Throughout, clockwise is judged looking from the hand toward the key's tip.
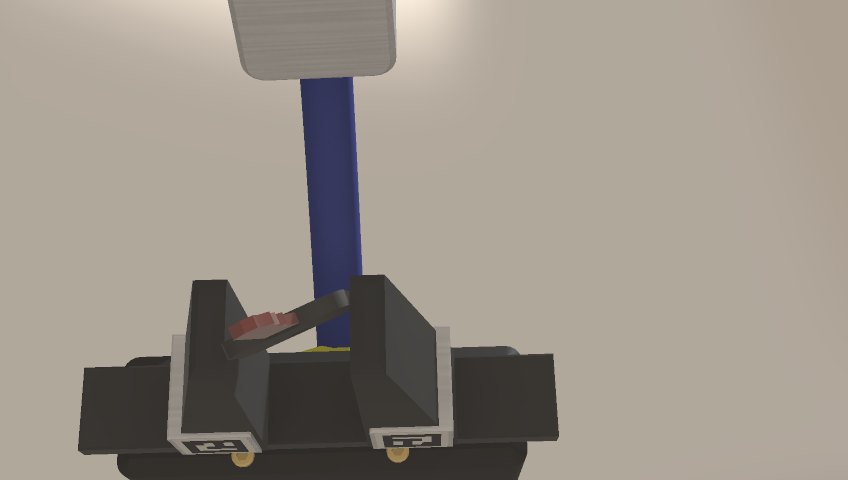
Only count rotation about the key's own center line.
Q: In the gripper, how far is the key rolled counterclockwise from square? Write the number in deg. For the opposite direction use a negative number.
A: -23

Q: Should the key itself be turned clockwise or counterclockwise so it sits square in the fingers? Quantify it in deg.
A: Counterclockwise, 23°
